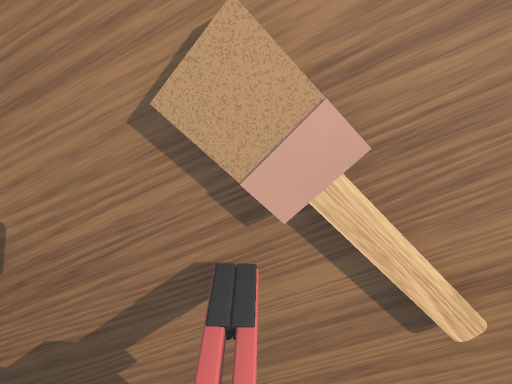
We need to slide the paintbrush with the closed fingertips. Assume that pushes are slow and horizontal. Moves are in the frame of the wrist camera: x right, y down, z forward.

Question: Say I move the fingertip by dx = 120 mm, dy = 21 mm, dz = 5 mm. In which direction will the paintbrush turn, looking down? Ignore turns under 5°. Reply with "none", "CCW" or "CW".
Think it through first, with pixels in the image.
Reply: The push goes from (236, 271) to (470, 310).
In the image, it goes mostly right.
The center of mass is at (327, 189).
The push's line passes below the center of mass.
Pushing right, below the center of mass, turns it counterclockwise.
Answer: CCW
